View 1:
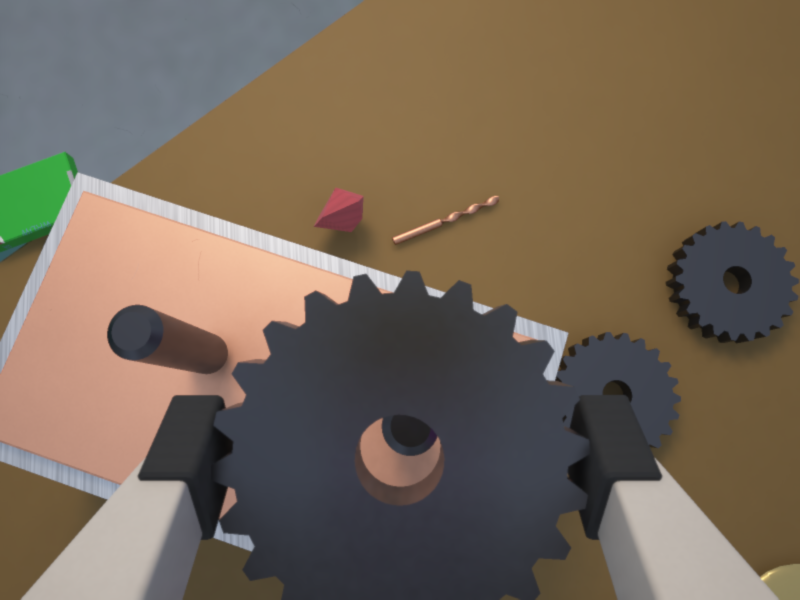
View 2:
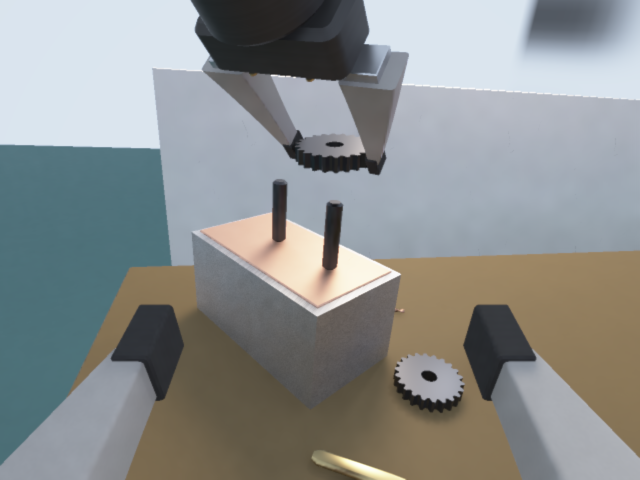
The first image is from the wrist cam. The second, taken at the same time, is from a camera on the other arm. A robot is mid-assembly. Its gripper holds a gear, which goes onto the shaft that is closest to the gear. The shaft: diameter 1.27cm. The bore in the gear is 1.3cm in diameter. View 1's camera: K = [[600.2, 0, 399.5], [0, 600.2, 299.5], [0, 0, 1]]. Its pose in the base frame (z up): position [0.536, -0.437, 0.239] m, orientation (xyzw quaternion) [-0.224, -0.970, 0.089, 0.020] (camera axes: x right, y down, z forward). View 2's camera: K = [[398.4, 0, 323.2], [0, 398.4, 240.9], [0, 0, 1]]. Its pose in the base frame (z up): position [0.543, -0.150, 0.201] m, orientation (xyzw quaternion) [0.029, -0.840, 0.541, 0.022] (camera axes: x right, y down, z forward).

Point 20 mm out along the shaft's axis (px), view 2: (337, 175)

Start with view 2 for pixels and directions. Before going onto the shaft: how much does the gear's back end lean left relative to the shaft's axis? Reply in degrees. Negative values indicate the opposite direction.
3.8

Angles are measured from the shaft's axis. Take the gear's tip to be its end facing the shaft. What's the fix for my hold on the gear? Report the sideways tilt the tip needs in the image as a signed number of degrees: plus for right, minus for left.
-3.8°

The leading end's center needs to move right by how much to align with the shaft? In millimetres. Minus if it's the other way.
3.0

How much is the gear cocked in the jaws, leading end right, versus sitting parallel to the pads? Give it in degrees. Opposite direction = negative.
0.7

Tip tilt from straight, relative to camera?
6.4° away from the camera.
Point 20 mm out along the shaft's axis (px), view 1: (412, 429)
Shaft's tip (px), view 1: (410, 426)
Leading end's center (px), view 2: (334, 159)

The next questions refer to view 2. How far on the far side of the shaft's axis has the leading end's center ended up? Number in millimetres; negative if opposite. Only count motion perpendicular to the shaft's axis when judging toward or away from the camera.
-1.1

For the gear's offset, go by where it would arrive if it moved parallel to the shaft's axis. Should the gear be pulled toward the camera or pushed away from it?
pushed
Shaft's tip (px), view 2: (335, 201)
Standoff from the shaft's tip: 32.0 mm
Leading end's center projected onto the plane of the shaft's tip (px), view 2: (330, 201)
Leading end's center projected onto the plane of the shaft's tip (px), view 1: (400, 437)
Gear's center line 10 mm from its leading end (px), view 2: (334, 145)
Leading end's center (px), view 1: (400, 445)

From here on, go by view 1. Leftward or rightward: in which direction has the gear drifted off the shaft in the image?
Leftward

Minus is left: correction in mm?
2.2 mm
